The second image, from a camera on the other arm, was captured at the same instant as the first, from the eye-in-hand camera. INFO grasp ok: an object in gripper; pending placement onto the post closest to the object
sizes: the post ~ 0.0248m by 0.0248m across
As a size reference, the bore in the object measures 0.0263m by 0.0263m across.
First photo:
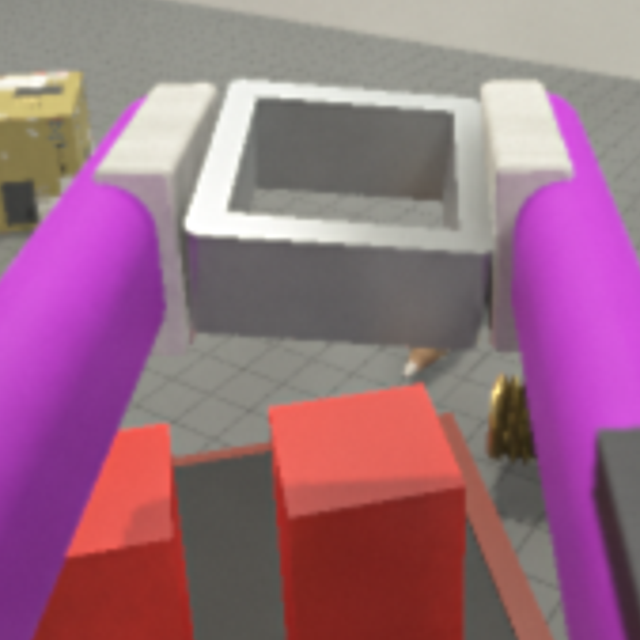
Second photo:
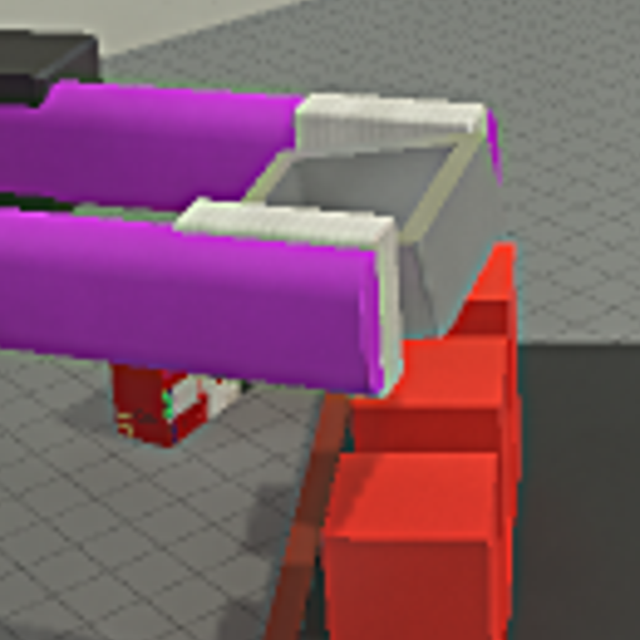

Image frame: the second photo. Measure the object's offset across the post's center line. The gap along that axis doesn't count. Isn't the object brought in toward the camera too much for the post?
No
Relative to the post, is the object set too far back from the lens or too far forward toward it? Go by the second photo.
Too far back from the lens, 3 mm.
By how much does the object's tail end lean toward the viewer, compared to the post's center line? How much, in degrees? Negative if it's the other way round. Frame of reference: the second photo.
2
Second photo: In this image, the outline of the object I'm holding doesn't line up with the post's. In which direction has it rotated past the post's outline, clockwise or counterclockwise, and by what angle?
Clockwise, 14°.
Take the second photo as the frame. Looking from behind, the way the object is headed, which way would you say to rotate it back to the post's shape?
Counterclockwise.
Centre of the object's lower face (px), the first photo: [343, 253]
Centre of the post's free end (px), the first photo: [361, 444]
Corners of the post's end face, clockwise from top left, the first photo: [268, 407], [422, 384], [465, 485], [288, 517]
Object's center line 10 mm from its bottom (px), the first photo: [347, 190]
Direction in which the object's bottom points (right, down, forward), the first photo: [-0.10, 0.84, 0.54]
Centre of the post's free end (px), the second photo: [411, 494]
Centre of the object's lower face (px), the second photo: [371, 283]
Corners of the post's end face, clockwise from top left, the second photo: [340, 452], [496, 453], [488, 539], [321, 537]
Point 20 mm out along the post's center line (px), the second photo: [405, 379]
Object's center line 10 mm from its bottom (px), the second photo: [353, 223]
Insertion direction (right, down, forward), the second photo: [0.05, 0.91, 0.42]
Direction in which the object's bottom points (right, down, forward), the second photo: [0.25, 0.87, 0.43]
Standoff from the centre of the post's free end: 35 mm
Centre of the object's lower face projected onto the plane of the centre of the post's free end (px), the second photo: [383, 486]
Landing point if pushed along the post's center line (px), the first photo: [351, 467]
